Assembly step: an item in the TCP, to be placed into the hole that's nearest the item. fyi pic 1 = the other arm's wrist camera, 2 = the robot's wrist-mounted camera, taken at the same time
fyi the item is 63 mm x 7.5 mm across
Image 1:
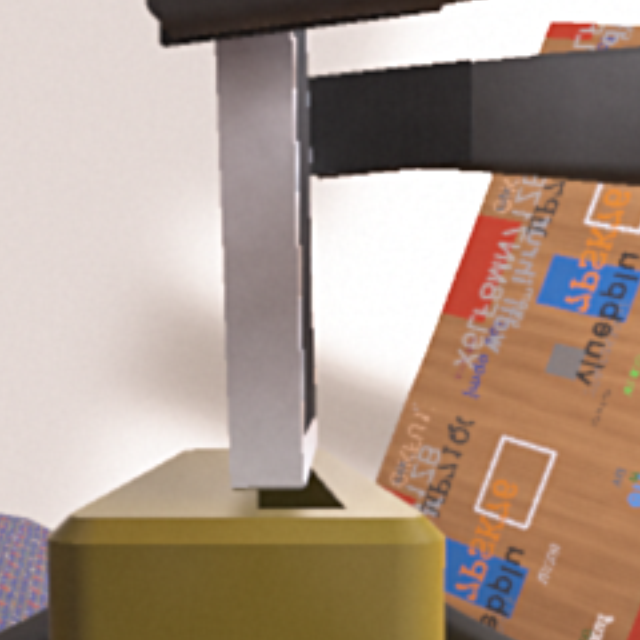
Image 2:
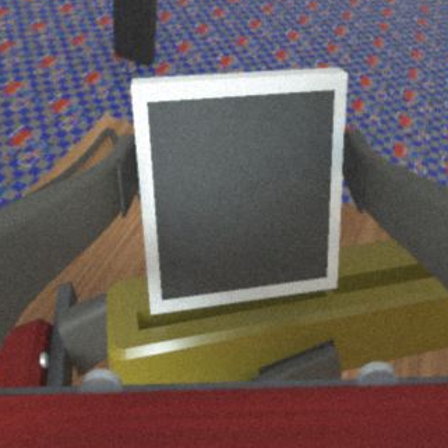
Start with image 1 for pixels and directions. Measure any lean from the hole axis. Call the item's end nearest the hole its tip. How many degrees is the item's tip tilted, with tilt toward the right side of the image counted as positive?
2°
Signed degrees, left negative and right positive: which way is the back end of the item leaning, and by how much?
-2°
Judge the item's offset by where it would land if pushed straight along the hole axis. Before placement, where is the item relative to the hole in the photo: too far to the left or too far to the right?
It's too far to the left.
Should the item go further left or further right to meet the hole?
right
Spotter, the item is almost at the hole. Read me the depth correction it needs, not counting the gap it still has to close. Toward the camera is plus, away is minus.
+4 mm
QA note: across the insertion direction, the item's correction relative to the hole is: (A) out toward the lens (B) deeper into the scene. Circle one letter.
A
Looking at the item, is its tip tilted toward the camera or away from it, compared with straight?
away
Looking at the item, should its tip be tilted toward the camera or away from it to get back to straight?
toward
